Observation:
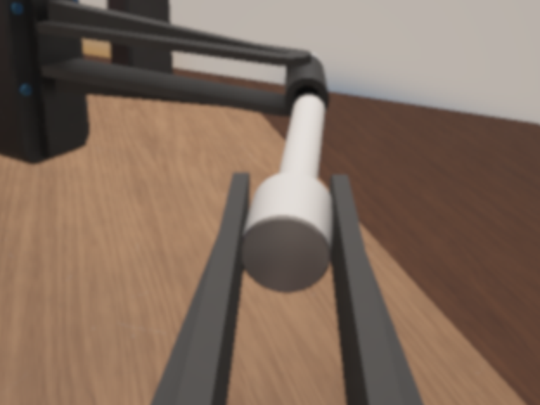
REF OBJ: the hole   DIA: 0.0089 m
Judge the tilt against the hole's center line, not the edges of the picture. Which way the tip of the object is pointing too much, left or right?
It points too much to the right.
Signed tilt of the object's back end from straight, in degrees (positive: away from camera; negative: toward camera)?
+3.4°
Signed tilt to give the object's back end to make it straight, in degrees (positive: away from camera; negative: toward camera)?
-3.4°
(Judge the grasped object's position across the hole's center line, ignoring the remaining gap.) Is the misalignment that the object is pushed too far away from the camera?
No
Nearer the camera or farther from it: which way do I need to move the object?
Farther from it.
